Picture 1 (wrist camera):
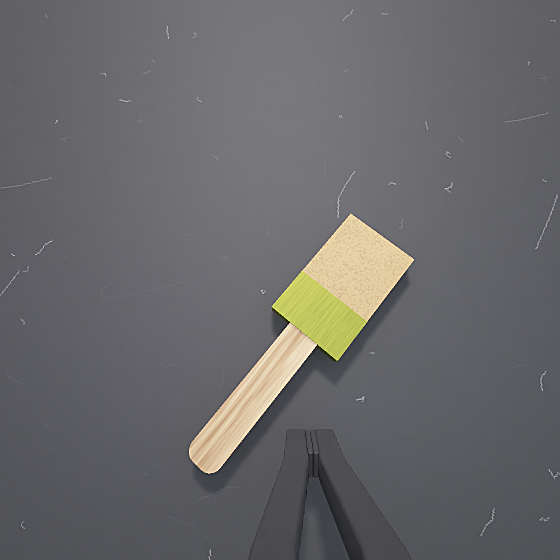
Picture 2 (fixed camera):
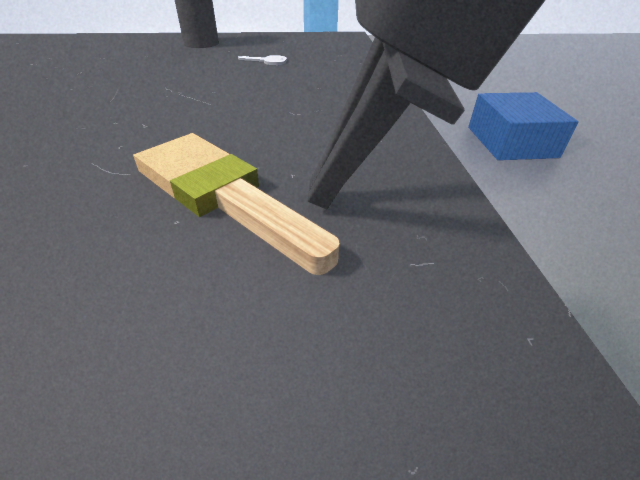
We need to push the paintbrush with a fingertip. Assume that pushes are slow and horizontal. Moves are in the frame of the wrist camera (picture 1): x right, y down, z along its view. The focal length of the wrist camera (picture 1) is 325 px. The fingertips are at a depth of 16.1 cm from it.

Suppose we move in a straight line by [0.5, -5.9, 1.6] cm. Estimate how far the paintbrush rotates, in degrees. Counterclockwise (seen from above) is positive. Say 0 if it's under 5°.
0
